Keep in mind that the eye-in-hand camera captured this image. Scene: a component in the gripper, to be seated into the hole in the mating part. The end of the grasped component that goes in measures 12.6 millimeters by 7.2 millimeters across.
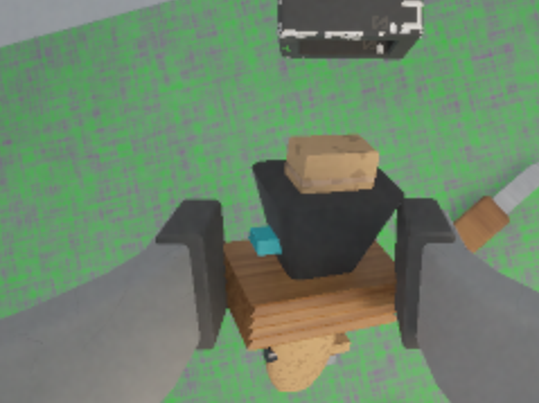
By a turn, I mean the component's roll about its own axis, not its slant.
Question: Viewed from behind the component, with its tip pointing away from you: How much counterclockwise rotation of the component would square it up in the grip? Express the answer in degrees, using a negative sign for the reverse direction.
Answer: 25
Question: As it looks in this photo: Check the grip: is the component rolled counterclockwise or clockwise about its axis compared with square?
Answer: counterclockwise
